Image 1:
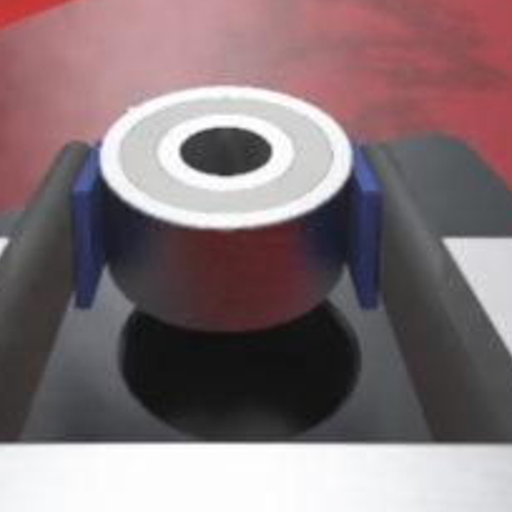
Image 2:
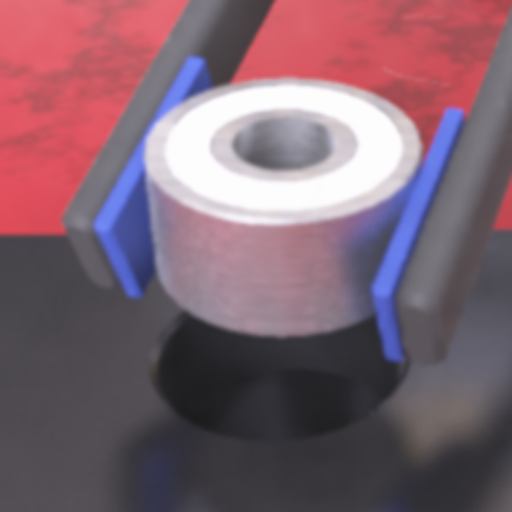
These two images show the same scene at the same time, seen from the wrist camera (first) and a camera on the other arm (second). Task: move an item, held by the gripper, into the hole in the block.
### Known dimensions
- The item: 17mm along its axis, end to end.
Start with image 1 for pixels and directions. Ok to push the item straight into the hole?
No. Swing the item's upper end 2° right, pivoting on its leading end. Shift the item 0.27 cm right and 0.10 cm to the near side. Then push it straight in.

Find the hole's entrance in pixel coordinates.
(239, 349)

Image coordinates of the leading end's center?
(225, 249)

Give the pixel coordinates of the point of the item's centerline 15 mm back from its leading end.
(225, 162)

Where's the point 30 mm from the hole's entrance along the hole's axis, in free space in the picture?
(248, 188)

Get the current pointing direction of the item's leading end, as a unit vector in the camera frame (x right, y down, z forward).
[0.00, 0.85, 0.52]

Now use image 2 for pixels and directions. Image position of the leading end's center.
(288, 253)

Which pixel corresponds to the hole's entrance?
(281, 353)

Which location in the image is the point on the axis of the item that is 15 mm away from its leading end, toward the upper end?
(285, 155)

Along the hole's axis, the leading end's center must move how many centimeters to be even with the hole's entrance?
1.83 cm

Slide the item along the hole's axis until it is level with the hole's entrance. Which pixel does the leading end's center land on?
(295, 362)

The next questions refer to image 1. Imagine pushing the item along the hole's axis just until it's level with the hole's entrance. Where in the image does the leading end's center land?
(221, 343)
